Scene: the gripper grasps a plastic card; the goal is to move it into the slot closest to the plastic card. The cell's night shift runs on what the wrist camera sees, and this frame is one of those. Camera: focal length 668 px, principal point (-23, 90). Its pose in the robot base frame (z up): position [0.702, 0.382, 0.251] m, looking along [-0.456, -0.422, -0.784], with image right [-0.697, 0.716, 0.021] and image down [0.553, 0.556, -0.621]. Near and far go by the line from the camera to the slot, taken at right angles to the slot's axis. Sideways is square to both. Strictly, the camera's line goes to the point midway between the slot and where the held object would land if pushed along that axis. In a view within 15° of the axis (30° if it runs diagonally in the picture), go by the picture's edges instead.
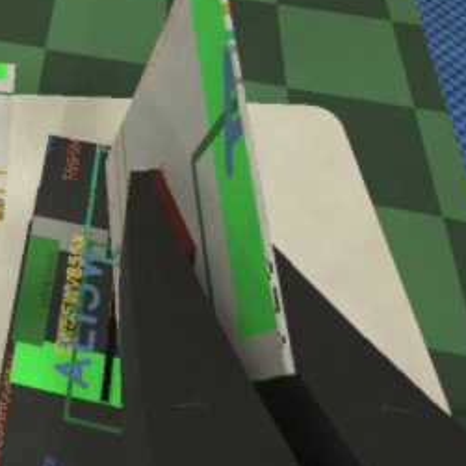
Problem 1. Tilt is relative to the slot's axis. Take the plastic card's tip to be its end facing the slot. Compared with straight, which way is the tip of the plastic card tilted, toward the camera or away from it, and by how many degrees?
Away from the camera, 4°

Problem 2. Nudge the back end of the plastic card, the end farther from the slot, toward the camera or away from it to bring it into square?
Away from it

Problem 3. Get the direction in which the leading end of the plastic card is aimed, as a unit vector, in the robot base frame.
[-0.17, -0.11, -0.98]

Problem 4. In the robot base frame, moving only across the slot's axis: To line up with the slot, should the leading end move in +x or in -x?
-x

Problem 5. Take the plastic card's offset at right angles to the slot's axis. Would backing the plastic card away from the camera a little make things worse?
No

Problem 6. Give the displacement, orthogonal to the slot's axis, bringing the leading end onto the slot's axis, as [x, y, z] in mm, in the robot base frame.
[-3.5, 0.9, 0.3]

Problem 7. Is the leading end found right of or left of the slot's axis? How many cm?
left, 0.1 cm

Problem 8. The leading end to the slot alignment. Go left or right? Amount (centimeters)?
right, 0.1 cm

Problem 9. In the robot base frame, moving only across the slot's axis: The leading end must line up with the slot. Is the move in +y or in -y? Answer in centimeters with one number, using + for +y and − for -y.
+0.1

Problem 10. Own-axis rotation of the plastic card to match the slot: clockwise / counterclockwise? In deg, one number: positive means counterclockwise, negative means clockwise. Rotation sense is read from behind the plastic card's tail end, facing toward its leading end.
-11

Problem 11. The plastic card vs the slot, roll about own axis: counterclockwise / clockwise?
counterclockwise

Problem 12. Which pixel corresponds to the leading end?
(115, 273)

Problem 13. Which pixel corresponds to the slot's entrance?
(118, 280)

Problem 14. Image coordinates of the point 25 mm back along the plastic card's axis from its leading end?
(137, 246)

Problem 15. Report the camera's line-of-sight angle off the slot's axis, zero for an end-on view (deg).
19°

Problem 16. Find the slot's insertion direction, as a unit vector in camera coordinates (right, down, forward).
[0.01, 0.52, 0.86]

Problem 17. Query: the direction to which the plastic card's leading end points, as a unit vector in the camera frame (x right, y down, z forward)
[0.02, 0.45, 0.89]

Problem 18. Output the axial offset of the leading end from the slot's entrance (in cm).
1.2 cm

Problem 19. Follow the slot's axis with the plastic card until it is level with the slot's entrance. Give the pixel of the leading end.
(106, 288)

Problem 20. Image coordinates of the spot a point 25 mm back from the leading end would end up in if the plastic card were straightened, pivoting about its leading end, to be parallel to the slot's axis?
(136, 237)
